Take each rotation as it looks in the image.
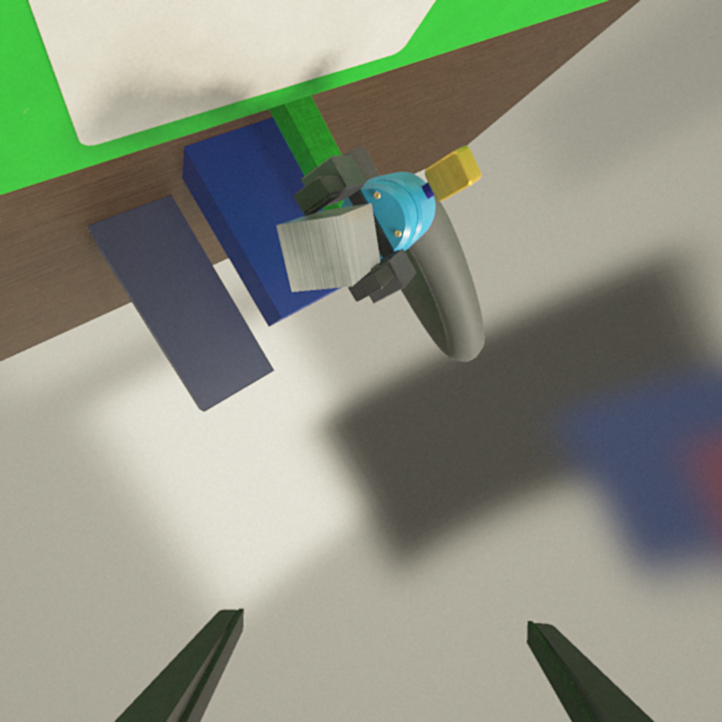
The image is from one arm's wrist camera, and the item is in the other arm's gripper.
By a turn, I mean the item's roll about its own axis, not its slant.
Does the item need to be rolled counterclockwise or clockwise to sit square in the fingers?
Counterclockwise
